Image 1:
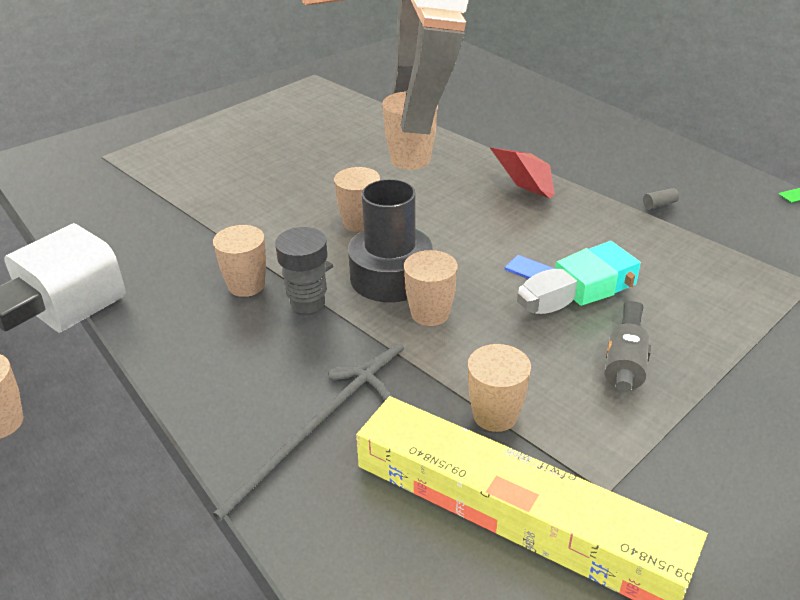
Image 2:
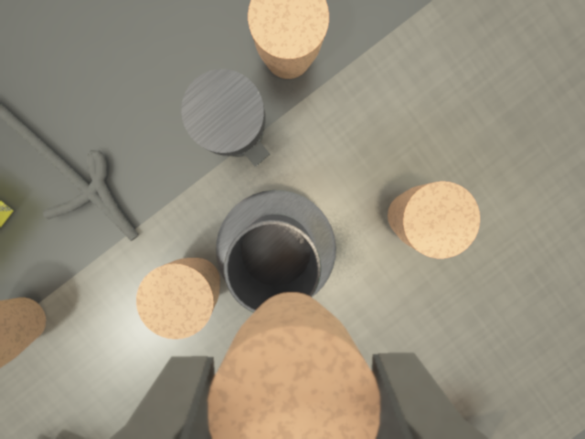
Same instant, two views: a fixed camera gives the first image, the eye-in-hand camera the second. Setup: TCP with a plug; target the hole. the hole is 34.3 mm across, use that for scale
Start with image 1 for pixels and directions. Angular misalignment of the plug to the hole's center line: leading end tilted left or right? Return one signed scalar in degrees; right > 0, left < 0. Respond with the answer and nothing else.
0

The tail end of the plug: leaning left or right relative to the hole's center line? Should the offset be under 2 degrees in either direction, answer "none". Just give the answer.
none

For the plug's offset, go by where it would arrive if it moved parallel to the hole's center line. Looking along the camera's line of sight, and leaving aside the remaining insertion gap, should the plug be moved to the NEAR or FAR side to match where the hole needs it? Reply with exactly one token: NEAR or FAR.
NEAR

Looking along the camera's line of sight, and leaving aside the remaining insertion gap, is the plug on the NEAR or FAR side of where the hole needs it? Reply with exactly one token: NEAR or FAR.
FAR

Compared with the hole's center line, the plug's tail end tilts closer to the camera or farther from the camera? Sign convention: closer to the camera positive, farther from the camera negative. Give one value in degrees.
0
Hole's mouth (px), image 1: (388, 192)
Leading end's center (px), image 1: (410, 159)
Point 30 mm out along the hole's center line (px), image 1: (387, 153)
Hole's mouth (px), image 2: (272, 269)
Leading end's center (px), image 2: (291, 332)
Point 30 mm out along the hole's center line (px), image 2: (268, 290)
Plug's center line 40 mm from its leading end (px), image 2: (294, 406)
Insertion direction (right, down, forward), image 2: [-0.02, -0.07, 1.00]
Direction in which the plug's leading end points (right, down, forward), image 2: [-0.02, -0.07, 1.00]
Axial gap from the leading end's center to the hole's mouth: 19.8 mm
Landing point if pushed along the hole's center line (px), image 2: (290, 312)
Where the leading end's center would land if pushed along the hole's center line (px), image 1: (411, 185)

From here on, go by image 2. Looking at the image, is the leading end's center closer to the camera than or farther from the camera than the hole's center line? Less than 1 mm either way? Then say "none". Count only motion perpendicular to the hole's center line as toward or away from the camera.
Farther

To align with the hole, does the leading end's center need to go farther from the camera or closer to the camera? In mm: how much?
Closer, 16.3 mm
